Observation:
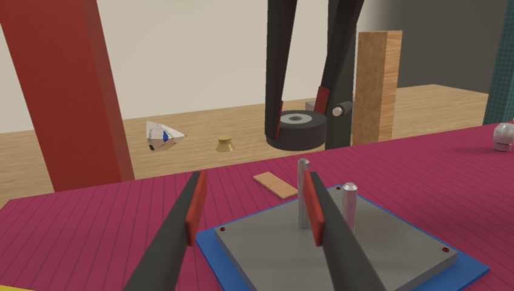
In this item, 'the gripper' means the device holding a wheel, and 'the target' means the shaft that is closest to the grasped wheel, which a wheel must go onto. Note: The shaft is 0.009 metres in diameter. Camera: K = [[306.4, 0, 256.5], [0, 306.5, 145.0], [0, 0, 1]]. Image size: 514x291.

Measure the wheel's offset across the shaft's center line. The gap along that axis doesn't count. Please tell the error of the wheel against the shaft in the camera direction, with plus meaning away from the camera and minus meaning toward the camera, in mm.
+6.4 mm
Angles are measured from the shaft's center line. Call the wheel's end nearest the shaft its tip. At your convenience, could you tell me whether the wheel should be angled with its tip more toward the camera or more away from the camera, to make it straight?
Toward
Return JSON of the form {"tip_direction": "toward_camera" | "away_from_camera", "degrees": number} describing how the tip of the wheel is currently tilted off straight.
{"tip_direction": "away_from_camera", "degrees": 2.3}
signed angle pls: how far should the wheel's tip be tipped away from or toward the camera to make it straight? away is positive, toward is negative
-2.3°
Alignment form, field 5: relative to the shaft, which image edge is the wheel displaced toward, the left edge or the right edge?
Left edge
